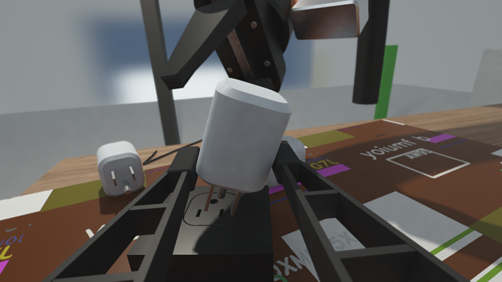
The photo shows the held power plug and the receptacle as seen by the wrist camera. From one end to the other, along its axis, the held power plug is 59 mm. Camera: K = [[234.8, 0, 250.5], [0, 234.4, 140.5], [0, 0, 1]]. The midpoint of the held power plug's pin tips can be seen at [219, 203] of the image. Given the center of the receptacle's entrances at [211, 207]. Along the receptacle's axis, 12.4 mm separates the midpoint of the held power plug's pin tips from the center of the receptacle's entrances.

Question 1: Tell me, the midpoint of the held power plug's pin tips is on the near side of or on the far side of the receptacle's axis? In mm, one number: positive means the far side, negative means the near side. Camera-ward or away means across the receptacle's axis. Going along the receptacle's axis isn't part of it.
-15.6
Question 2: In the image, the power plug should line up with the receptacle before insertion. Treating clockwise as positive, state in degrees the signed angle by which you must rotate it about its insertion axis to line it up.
+7°
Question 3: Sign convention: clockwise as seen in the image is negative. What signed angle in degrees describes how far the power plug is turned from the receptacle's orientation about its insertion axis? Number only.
7
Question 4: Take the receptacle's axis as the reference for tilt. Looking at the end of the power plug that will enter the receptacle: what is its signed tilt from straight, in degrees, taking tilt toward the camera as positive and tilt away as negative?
-4°
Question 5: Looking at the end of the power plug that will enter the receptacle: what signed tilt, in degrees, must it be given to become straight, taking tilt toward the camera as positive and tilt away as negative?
4°
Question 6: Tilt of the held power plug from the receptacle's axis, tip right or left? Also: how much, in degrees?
19° left
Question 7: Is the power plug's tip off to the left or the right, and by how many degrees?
The left, 19°
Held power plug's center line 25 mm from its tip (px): [232, 160]
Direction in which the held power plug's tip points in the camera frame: [-0.29, 0.90, 0.33]
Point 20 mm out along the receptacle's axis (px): [208, 176]
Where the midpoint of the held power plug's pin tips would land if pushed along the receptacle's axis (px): [221, 223]
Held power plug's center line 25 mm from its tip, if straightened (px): [215, 158]
